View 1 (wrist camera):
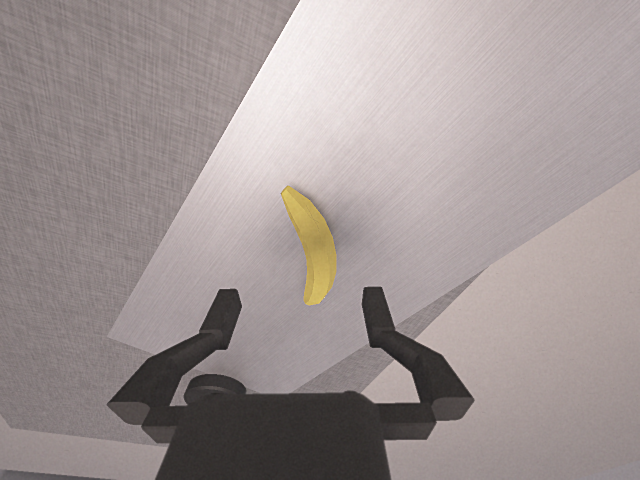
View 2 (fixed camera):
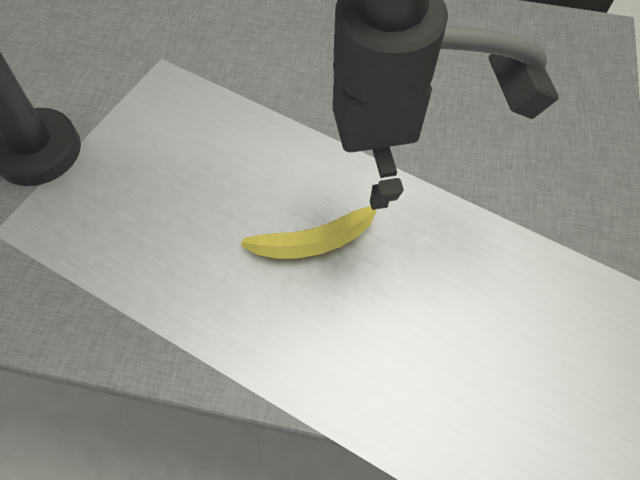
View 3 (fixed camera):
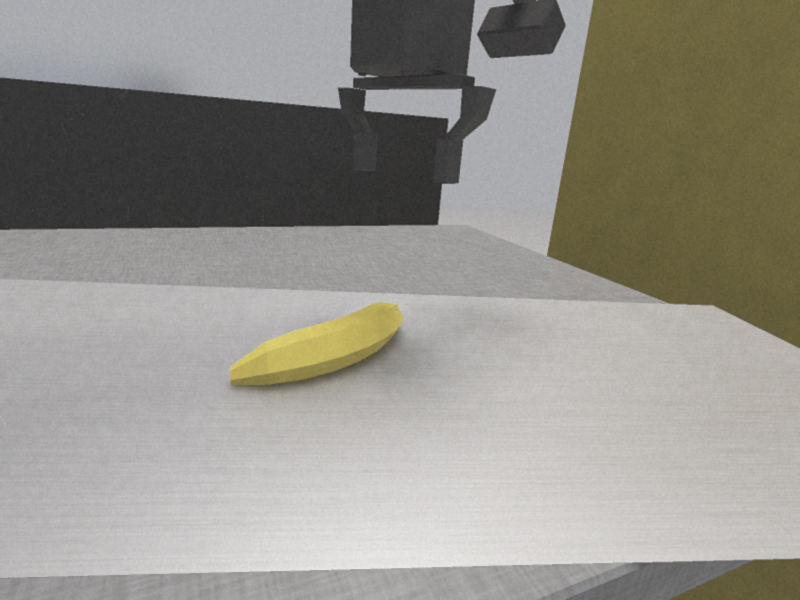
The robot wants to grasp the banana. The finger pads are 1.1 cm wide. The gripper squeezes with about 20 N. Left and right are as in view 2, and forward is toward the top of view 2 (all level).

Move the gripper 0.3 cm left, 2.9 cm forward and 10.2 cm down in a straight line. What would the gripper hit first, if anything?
The banana
